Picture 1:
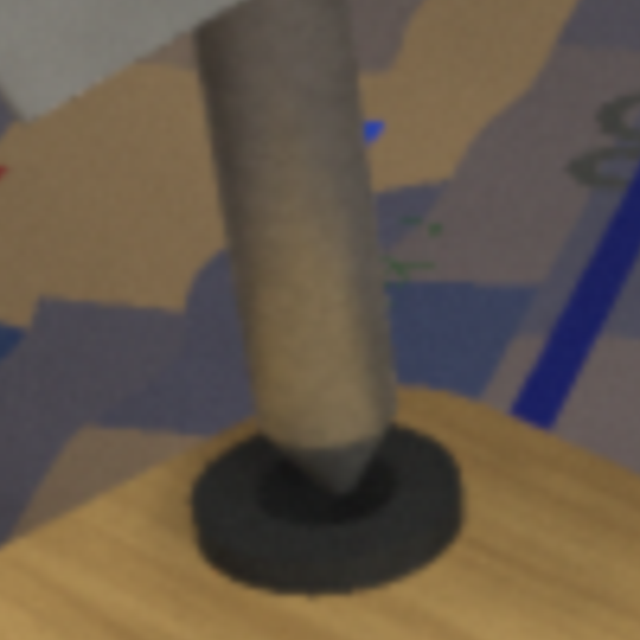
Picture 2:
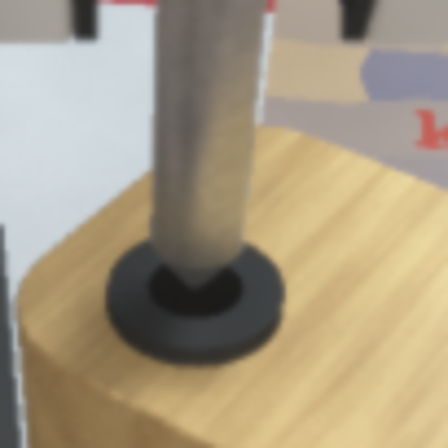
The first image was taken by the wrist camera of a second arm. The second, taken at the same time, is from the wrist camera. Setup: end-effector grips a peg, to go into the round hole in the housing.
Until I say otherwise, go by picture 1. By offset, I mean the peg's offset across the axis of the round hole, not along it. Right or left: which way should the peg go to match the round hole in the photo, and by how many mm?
Left, 0.8 mm
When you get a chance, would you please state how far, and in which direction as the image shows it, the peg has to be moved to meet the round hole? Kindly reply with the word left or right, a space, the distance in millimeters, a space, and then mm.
left 0.8 mm
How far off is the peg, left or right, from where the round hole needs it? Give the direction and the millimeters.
0.8 mm right
